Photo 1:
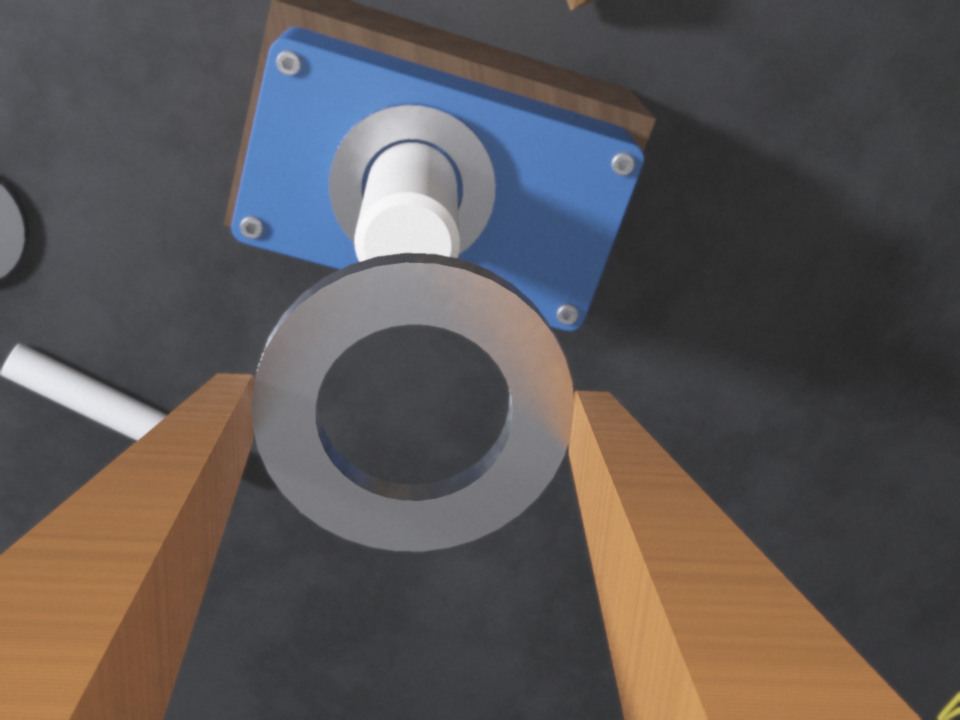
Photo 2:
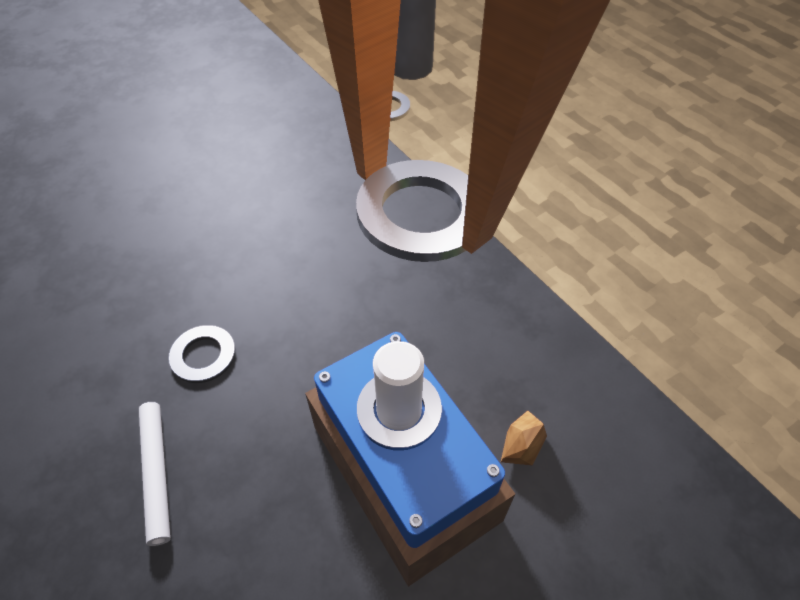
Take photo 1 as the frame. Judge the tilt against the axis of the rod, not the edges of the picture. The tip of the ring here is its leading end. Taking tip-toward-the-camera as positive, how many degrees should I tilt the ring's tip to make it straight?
2 degrees
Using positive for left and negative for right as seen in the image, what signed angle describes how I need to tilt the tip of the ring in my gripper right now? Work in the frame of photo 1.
-2°
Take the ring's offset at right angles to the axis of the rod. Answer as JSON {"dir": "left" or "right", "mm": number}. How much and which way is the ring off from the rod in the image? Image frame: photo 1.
{"dir": "right", "mm": 3}
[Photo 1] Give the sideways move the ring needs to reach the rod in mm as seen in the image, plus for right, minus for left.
-3 mm
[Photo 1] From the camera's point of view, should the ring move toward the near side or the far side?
Toward the far side.
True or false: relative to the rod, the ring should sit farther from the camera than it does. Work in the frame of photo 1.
True
